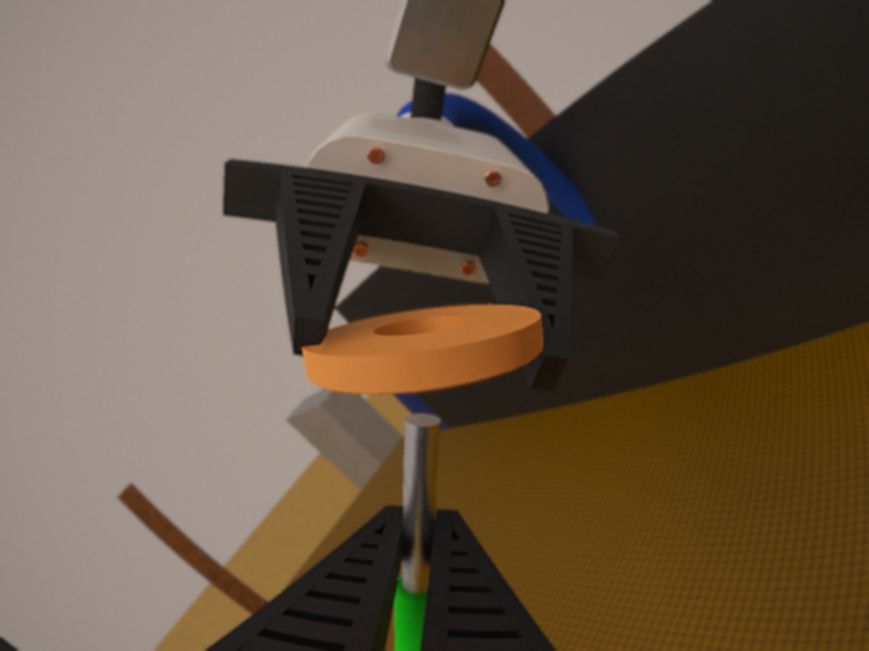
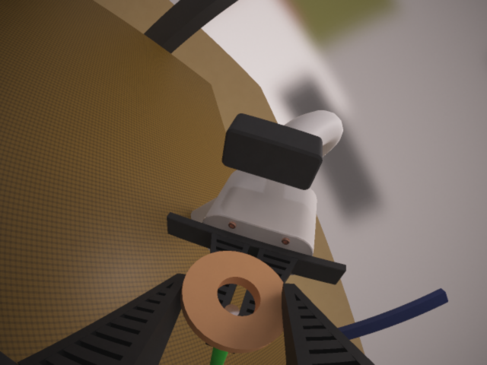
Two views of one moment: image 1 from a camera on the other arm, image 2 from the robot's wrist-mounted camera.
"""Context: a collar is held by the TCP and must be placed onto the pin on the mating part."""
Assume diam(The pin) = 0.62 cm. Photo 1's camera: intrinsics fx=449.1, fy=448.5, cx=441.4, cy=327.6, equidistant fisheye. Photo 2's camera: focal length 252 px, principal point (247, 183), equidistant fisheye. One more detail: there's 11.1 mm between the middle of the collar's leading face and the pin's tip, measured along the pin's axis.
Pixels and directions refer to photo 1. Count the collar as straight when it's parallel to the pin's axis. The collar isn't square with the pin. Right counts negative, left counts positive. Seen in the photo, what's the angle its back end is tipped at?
10°
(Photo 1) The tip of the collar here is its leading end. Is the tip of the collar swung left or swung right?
It's swung right.
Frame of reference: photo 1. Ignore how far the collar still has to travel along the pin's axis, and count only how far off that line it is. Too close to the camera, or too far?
Too far.
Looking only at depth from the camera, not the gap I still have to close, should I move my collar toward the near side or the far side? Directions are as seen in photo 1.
Toward the near side.
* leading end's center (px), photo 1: (424, 355)
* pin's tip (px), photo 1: (422, 419)
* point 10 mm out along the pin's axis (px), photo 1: (425, 364)
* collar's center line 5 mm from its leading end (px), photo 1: (420, 327)
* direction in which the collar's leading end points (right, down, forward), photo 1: [0.12, 0.98, 0.17]
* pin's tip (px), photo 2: (231, 310)
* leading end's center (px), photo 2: (234, 302)
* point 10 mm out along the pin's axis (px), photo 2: (235, 299)
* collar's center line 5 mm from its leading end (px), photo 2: (239, 296)
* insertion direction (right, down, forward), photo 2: [-0.17, 0.81, 0.56]
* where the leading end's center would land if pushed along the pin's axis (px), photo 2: (231, 314)
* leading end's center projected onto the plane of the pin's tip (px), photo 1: (422, 416)
